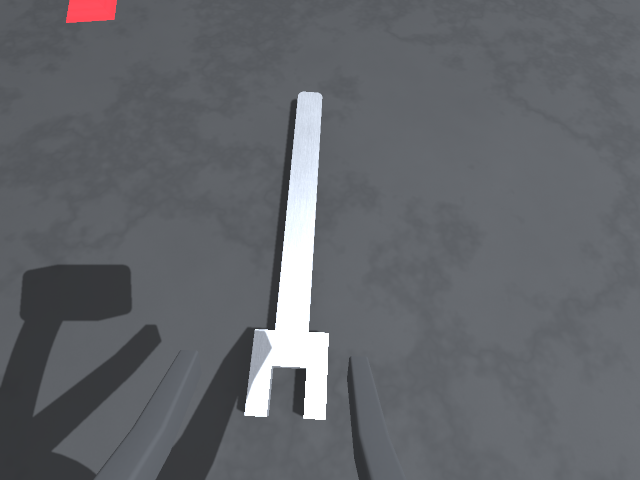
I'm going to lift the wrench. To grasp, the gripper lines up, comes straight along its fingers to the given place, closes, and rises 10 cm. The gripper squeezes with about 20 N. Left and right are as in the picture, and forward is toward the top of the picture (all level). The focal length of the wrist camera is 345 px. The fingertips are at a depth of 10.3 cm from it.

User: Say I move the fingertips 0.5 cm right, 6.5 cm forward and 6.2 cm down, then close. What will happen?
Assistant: It's held firmly, and lifts cleanly.
